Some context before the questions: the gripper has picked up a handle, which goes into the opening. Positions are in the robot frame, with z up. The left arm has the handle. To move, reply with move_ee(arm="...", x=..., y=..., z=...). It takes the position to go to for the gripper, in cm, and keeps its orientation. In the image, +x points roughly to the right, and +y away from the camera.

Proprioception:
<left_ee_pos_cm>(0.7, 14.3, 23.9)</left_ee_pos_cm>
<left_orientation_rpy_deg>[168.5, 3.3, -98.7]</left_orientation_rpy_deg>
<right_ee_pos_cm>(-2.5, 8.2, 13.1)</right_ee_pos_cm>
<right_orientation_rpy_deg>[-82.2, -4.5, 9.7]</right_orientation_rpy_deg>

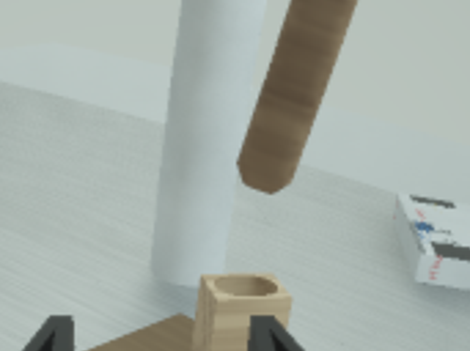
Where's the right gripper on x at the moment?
-2.5 cm
